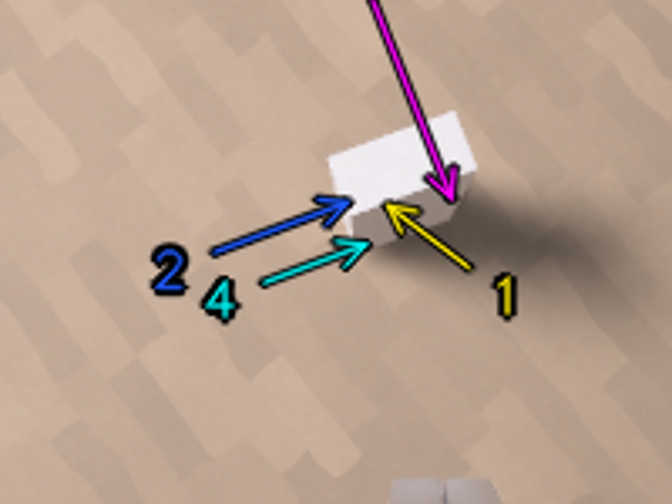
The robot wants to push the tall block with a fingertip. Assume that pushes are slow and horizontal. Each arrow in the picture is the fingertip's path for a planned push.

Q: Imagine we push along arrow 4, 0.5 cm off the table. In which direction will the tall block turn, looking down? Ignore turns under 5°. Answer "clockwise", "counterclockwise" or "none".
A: counterclockwise
